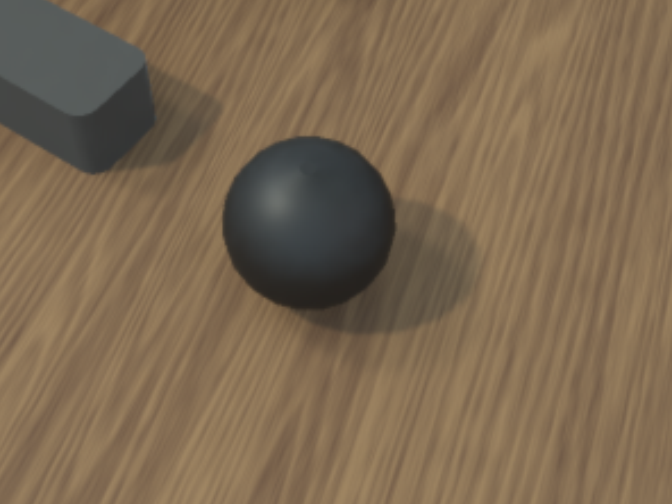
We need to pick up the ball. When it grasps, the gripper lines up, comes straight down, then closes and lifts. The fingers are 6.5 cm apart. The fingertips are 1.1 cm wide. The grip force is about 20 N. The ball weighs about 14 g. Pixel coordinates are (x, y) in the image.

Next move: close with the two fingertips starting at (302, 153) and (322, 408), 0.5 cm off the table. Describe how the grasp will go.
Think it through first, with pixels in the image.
Way in: clear.
The fingers overlap it by 3.1 cm from their tips.
Width at the pads: 3.5 cm
Once gripped, the pads press on it head-on.
Weight: about 14 g
Center of mass: (308, 223), 0.0 cm horizontally from the middle of where it's gripped
The pads can hold that.
Answer: It's held firmly, and lifts cleanly.
